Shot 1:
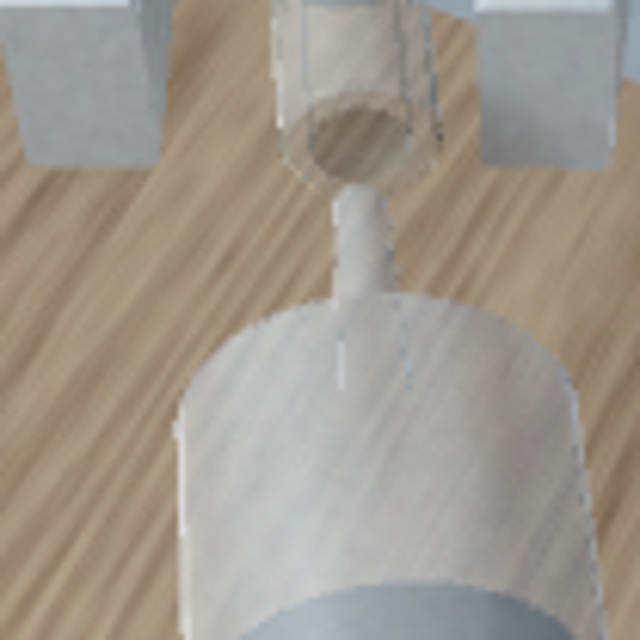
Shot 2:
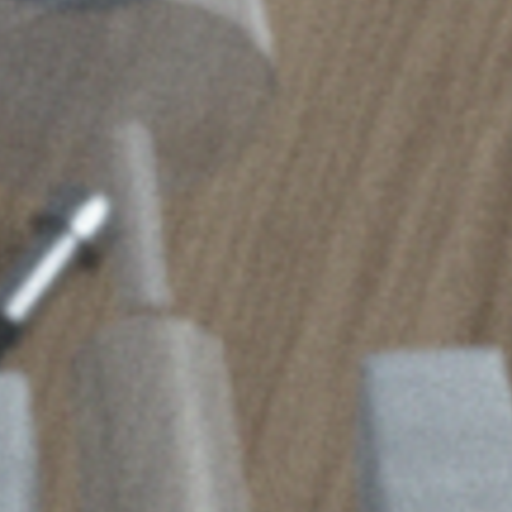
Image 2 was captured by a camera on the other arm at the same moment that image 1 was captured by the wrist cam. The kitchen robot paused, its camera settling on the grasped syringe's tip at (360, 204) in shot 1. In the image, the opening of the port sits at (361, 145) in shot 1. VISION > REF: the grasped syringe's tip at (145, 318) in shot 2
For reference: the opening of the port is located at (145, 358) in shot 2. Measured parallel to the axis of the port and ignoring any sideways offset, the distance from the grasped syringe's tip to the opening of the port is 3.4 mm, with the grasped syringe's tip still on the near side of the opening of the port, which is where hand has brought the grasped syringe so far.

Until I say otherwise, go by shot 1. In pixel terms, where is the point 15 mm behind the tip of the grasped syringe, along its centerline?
(377, 411)
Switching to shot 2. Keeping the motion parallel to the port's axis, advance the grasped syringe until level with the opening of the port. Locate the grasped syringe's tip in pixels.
(151, 367)
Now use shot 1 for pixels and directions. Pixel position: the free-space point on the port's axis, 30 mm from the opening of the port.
(397, 575)
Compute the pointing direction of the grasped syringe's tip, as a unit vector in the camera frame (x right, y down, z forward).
[-0.11, -0.85, 0.52]
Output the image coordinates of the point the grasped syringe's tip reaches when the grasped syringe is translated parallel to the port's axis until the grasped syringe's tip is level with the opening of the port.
(356, 159)
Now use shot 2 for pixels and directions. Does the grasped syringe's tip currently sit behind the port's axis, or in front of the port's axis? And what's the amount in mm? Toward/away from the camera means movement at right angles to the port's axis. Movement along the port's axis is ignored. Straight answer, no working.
behind, 1.1 mm
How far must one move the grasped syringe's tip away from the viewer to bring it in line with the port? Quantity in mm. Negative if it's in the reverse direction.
-1.1
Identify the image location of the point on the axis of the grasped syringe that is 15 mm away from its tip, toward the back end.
(119, 123)
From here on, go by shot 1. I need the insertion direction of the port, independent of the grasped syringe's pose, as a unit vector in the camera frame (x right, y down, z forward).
[-0.11, -0.85, 0.52]
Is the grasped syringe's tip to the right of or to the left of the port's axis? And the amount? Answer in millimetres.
left, 0.3 mm
